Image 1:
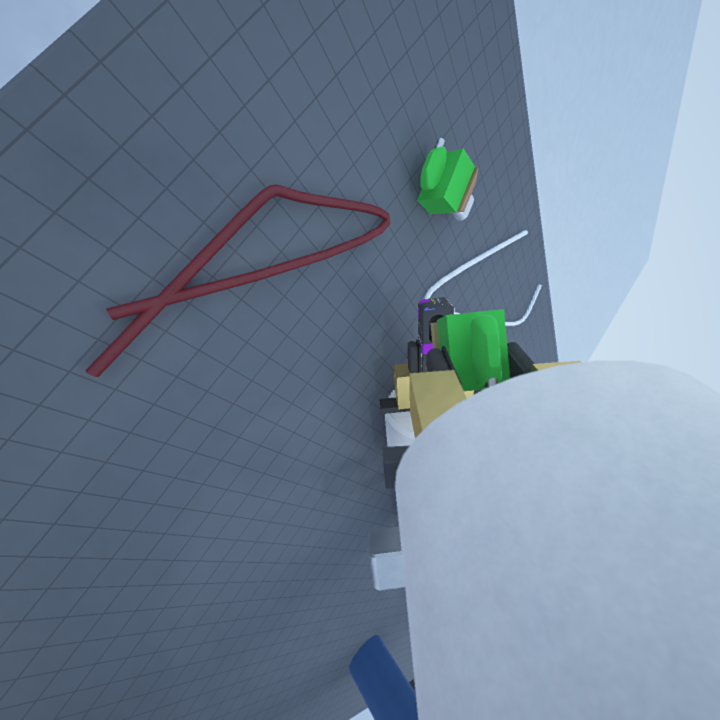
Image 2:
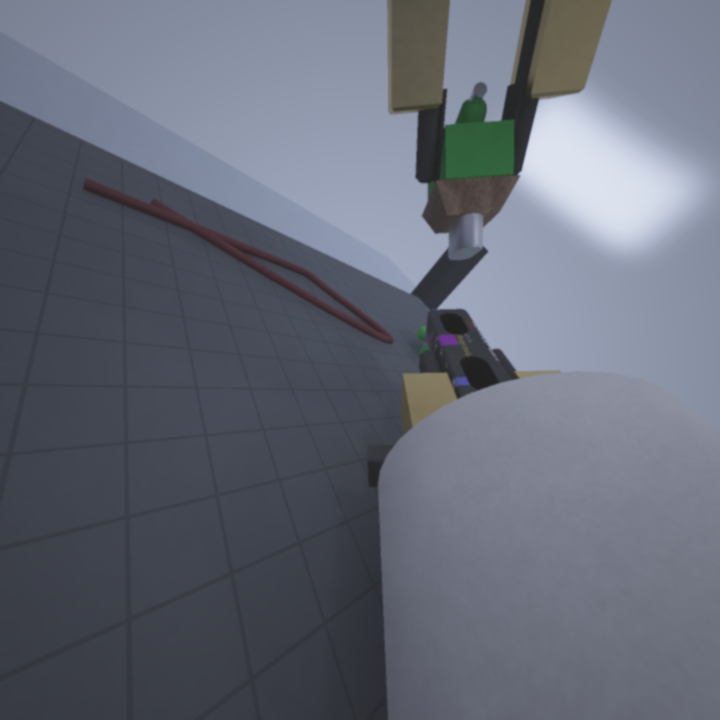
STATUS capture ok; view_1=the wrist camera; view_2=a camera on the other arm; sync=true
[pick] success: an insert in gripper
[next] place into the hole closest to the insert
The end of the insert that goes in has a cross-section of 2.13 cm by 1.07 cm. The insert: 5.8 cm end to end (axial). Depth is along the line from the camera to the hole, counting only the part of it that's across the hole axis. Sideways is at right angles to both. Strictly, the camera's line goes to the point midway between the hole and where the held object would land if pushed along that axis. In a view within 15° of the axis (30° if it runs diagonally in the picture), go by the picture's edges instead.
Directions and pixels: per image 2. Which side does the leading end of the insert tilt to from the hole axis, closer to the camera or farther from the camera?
Closer

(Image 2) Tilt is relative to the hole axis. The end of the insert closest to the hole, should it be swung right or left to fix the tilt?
It should be swung left.

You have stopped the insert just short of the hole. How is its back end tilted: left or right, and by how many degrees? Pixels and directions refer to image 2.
Left, 11°

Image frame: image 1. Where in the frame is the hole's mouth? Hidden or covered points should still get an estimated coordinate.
(437, 329)

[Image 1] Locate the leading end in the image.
(452, 351)

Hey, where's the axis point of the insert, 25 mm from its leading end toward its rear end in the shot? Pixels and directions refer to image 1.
(465, 351)

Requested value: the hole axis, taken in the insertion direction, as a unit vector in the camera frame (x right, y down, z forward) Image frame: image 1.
[-0.02, -0.54, 0.84]

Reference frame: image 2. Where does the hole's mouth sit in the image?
(453, 323)

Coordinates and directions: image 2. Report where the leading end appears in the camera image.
(464, 253)

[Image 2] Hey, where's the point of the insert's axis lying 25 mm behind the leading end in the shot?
(464, 194)

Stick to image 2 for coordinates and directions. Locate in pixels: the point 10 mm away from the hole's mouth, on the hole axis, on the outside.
(456, 305)

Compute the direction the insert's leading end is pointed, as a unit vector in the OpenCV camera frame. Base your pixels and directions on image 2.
[0.04, 0.99, 0.09]

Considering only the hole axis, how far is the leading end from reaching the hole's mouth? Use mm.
33.7 mm

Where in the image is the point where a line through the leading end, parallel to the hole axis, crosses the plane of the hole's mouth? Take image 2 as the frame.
(452, 321)

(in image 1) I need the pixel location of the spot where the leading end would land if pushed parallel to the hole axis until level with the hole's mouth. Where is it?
(437, 326)

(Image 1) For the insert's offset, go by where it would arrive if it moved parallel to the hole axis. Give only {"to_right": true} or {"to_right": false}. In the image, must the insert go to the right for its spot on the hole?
{"to_right": false}

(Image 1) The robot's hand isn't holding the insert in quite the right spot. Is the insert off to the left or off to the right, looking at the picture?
It's off to the right.
